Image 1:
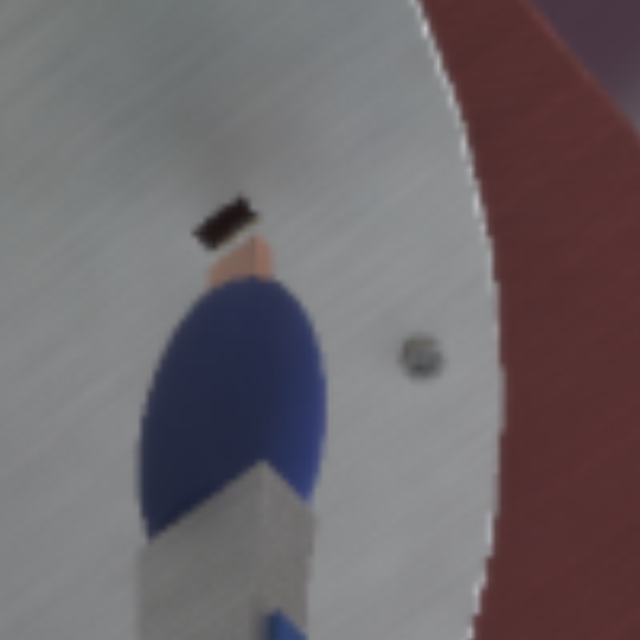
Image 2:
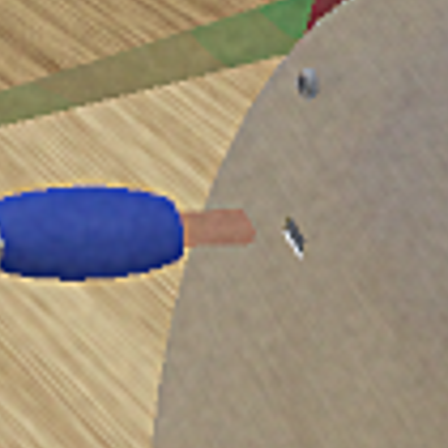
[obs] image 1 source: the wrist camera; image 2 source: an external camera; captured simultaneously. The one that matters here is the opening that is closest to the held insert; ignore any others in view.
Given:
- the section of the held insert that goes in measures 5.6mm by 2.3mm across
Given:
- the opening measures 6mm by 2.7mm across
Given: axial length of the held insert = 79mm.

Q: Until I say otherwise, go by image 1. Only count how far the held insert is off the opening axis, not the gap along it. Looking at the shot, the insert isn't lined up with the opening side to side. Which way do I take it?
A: Left

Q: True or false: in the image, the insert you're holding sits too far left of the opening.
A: False
